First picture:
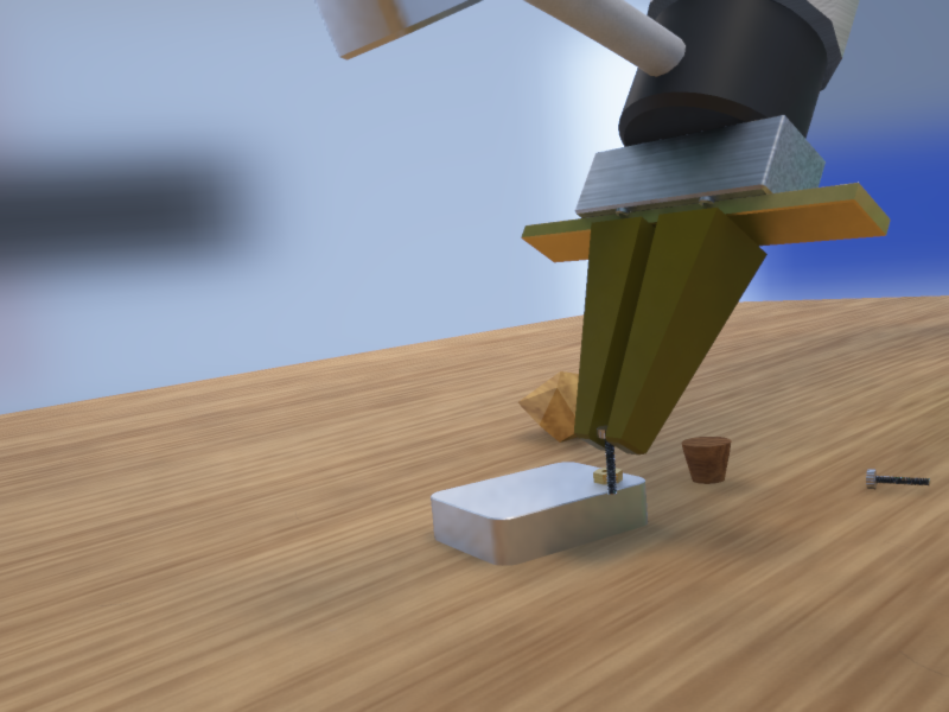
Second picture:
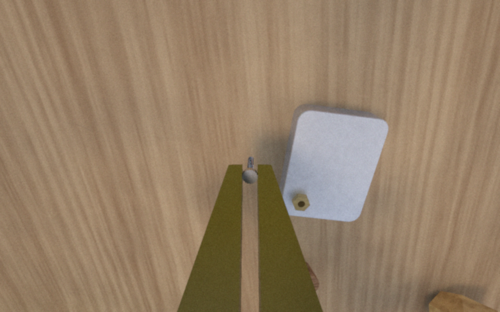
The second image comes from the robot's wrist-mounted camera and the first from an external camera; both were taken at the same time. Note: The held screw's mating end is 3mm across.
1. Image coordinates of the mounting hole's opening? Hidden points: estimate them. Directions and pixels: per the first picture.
(607, 470)
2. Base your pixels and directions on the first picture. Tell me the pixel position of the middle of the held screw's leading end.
(612, 493)
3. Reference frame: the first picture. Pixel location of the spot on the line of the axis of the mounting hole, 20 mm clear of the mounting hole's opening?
(603, 415)
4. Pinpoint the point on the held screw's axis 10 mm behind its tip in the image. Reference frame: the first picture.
(610, 462)
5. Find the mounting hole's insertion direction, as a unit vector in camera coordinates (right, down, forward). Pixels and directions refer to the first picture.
[0.09, 0.99, 0.12]
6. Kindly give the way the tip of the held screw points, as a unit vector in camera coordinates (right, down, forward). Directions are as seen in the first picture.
[0.08, 0.99, 0.13]
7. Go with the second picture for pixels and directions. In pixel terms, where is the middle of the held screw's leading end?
(250, 159)
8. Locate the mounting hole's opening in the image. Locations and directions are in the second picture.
(301, 204)
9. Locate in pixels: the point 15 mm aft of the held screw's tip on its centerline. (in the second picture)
(250, 171)
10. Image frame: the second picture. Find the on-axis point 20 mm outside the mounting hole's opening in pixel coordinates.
(308, 225)
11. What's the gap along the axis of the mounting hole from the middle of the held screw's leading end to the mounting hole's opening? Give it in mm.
2.8 mm
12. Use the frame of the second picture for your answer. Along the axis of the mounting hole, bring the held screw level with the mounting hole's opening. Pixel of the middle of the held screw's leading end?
(250, 156)
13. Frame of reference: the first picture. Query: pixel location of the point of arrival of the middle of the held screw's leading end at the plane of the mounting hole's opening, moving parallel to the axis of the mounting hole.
(613, 502)
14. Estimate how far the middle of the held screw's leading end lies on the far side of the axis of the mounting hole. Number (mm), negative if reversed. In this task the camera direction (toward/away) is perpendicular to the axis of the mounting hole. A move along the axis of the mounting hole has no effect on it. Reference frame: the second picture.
-34.5
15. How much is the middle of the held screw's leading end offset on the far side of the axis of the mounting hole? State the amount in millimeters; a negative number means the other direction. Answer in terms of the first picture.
-41.3
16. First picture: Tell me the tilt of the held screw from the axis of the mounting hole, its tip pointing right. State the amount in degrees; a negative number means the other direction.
-1
